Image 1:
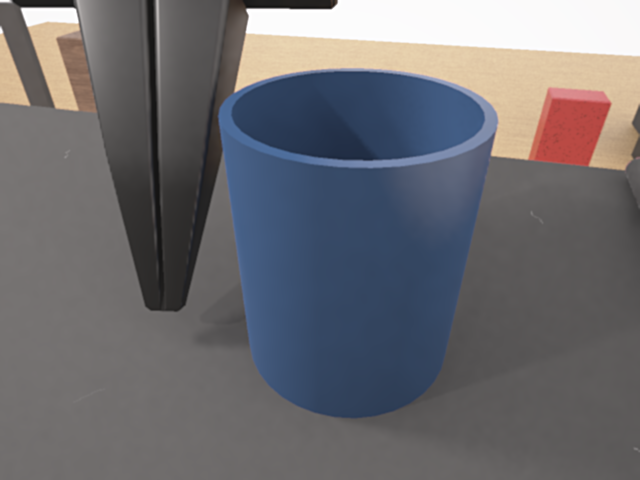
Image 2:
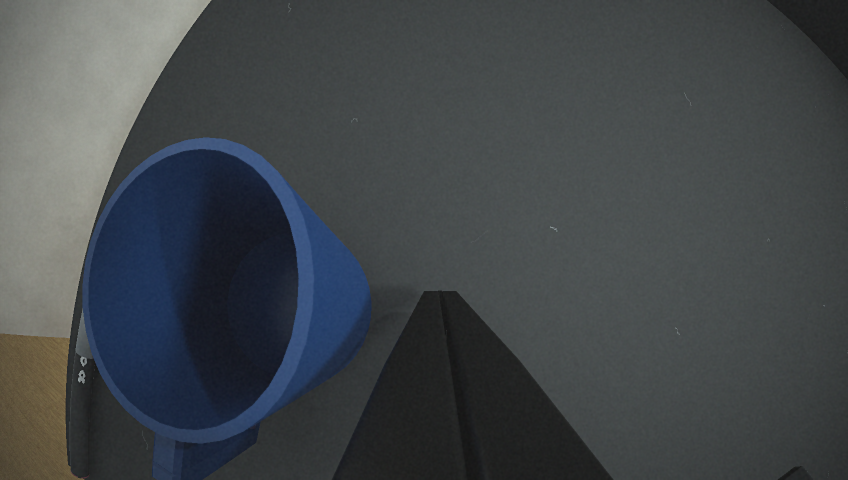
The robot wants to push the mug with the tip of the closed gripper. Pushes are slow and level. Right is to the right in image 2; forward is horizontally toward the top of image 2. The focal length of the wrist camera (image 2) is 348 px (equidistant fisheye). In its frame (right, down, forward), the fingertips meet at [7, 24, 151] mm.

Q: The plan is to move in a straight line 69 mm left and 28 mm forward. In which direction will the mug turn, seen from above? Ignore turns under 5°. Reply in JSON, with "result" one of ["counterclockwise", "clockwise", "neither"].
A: {"result": "counterclockwise"}

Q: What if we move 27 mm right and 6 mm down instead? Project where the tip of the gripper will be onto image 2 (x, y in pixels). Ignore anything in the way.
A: [497, 295]

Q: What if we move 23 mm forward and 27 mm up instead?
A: [443, 229]

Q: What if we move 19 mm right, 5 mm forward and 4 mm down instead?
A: [480, 284]

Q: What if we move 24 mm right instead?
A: [494, 294]
